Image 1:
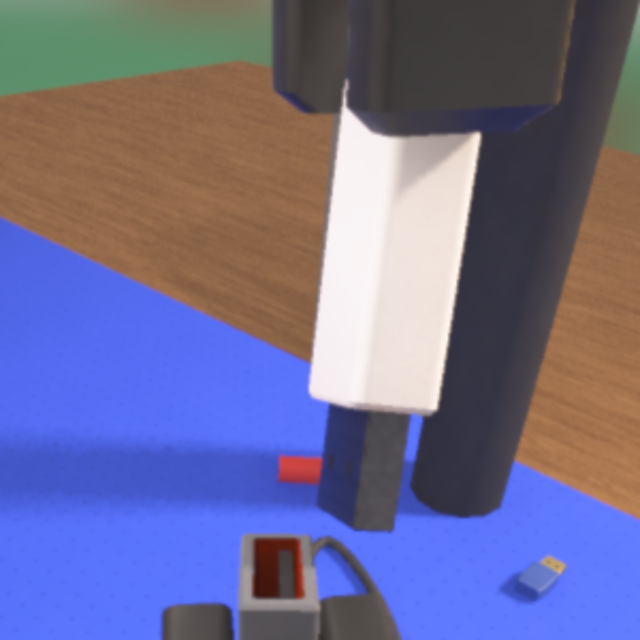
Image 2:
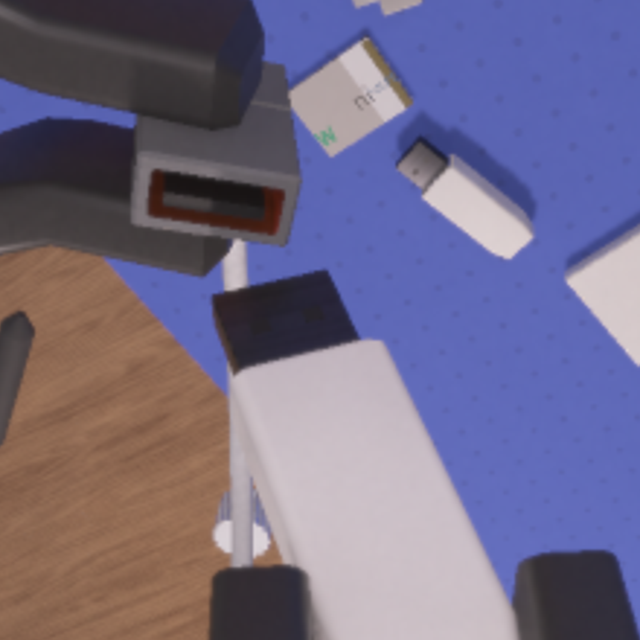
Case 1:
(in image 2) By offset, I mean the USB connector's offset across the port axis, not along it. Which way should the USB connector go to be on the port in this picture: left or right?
left
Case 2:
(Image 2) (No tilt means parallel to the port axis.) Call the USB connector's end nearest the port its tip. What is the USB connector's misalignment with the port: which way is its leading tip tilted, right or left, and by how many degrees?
Left, 13.3 degrees
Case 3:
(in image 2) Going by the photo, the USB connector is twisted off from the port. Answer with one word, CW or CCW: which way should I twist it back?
CW
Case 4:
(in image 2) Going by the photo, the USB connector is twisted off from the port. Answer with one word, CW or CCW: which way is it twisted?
CCW
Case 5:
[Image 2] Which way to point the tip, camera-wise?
Away from the camera.
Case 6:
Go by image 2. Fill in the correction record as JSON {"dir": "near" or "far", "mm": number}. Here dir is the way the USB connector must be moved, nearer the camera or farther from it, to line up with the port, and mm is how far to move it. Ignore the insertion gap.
{"dir": "near", "mm": 9}
